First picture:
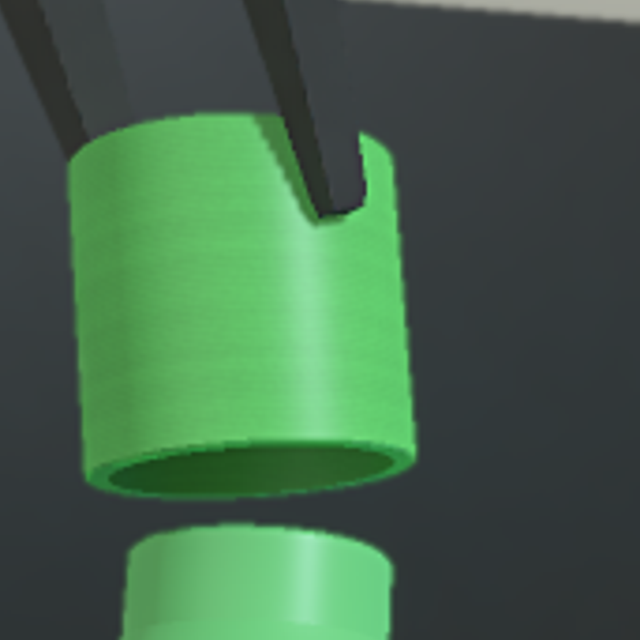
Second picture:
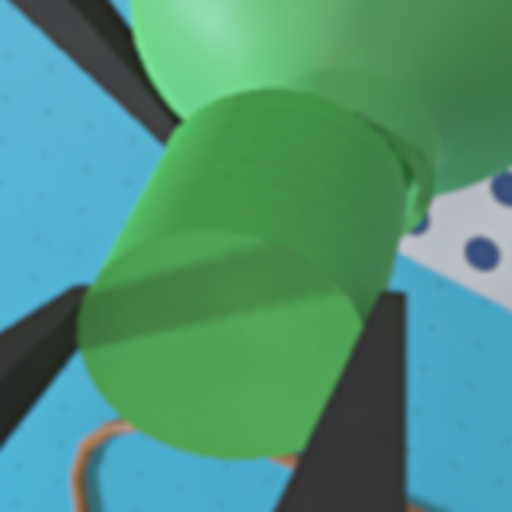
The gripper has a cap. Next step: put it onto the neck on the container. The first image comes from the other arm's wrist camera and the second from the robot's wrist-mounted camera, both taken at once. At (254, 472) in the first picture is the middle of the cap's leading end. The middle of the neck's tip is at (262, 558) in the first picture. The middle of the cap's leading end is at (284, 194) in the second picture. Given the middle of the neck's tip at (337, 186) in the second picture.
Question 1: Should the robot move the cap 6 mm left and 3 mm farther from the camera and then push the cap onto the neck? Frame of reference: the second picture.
No. That move goes the wrong way. Swing the cap's back end 4° right and 9° farther from the camera, pivoting on its leading end. Shift the cap 6 mm right and 3 mm farther from the camera. Then guide it straight on.
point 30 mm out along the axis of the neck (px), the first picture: (278, 282)
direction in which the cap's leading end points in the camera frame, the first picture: [0.10, 0.99, -0.13]
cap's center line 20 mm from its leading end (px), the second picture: (247, 290)
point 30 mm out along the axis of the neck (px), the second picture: (302, 360)
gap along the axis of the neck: 7 mm
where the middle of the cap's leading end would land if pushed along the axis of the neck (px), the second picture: (292, 159)
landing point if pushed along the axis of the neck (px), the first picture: (250, 539)
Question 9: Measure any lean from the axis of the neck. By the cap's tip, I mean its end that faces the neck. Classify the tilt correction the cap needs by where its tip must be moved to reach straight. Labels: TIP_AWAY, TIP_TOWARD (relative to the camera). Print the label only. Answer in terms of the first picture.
TIP_TOWARD
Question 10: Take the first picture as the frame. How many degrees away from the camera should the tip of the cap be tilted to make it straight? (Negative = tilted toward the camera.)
-7°
